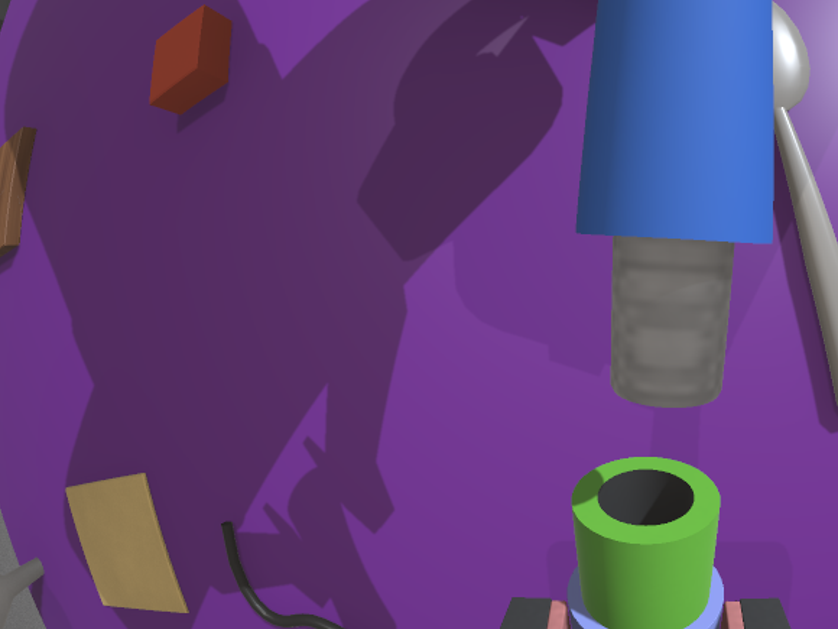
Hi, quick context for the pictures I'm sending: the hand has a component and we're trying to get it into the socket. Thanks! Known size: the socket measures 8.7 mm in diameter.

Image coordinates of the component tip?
(666, 388)
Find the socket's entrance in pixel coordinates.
(645, 495)
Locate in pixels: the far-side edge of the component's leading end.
(665, 372)
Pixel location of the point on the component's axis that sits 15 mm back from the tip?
(677, 169)
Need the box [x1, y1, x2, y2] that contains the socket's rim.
[597, 469, 694, 525]
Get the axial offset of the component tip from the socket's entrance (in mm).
12
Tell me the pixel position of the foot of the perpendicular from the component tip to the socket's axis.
(646, 366)
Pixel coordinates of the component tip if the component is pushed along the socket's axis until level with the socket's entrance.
(662, 525)
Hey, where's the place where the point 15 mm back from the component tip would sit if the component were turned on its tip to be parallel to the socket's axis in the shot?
(670, 168)
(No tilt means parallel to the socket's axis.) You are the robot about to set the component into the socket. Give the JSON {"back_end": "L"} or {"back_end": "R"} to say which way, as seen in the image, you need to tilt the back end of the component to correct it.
{"back_end": "L"}
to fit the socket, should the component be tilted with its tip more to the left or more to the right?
right
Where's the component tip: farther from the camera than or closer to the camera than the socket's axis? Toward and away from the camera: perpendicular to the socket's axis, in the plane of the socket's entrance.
Closer
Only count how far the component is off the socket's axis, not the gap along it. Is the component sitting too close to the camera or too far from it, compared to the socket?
Too close
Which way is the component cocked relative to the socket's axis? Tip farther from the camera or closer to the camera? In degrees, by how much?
4 degrees closer
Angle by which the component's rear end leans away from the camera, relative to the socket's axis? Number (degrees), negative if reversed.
4
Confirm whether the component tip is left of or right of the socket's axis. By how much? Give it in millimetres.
1 mm right
